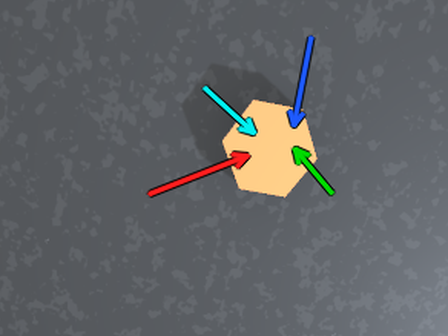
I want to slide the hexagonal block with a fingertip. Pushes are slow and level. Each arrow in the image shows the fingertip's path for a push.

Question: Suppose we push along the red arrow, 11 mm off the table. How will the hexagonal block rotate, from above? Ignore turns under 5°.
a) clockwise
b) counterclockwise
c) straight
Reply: c
